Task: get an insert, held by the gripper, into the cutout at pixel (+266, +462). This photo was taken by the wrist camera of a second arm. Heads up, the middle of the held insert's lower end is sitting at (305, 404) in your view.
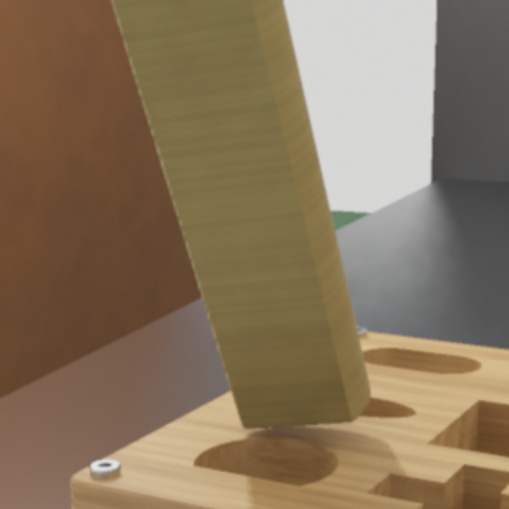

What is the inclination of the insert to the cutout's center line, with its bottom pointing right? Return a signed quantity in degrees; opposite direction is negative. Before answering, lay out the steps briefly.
Bottom at (305, 404)
50 mm back along its center line: (246, 179)
If it were straight, that would be at (305, 154)
The difference has a component of 59.3 px left
At about 5.43 px/mm, that's 59.3 / 5.43 = 10.9 mm
Its tail end leans asin(10.9 / 50) = 13° that way, so its bottom points right
So: +13

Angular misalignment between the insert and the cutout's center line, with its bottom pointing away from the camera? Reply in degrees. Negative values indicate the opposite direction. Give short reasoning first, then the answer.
If it were straight, the insert would be seen about 72° from end-on
It's seen about 57° from end-on
Its tail end leans 72 - 57 = 15° closer to the camera, so its bottom points farther from the camera
So: +15

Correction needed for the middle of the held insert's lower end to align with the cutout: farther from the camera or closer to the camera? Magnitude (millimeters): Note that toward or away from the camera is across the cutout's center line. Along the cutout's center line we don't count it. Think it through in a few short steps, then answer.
Bottom at (305, 404), cutout at (266, 462)
Gap along the axis ≈ 6.0 mm
Pushed straight in, it lands at (305, 432)
Its miss has a component of 29.6 px farther from the camera
Scale that way ≈ 1.76 px/mm
Offset = 29.6 / 1.76 = 16.8 mm
So: 16.8 mm closer

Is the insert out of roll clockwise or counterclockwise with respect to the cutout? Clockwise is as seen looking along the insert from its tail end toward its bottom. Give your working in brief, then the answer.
Across its bottom, its midline runs from (245, 408) to (367, 400)
Matched to the cutout, that would run from (250, 399) to (363, 409)
So it's rolled about 14° counterclockwise
So: Counterclockwise

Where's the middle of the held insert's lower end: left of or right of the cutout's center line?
Right

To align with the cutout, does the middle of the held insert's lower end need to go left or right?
Left

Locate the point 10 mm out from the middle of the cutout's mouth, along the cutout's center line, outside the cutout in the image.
(265, 412)

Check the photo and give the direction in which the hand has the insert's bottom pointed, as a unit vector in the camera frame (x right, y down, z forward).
[0.19, 0.80, 0.57]
